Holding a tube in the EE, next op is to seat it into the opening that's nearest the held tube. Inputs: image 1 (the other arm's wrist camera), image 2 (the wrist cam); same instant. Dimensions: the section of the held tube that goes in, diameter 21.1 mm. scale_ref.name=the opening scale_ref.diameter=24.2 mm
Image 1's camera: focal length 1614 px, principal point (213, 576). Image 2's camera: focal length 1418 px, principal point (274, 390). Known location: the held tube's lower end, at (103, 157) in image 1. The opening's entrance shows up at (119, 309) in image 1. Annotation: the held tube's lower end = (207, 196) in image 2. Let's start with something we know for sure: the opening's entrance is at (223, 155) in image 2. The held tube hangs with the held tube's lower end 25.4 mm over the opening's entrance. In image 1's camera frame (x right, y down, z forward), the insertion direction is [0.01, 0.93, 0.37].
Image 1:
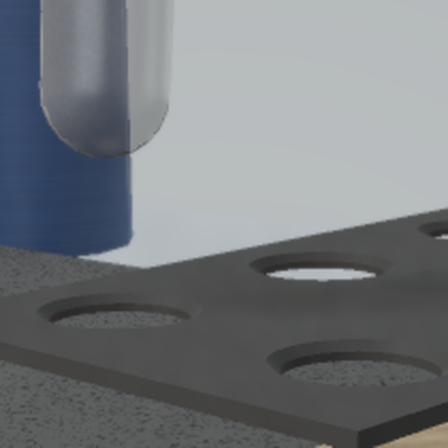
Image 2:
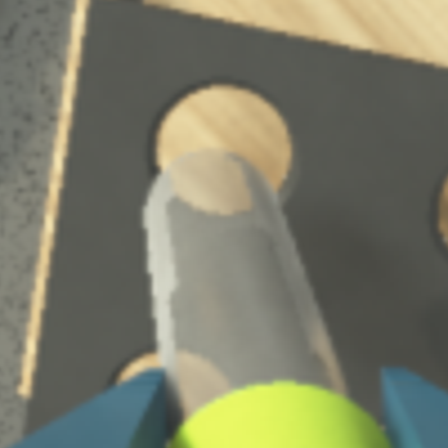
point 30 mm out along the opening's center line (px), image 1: (113, 126)
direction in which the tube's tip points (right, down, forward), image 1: [-0.05, 0.96, 0.27]
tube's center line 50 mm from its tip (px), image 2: (235, 313)
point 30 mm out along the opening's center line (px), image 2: (217, 210)
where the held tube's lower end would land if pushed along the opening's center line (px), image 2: (213, 151)
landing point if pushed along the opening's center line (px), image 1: (109, 311)

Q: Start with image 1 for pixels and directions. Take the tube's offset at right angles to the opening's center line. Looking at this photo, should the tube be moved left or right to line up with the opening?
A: It should be moved right.

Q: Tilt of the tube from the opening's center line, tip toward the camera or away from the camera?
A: toward

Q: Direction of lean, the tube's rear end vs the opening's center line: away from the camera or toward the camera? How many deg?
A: away, 6°

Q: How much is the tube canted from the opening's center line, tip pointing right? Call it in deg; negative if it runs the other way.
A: -3

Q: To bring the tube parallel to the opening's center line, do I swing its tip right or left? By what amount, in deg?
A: right, 3°
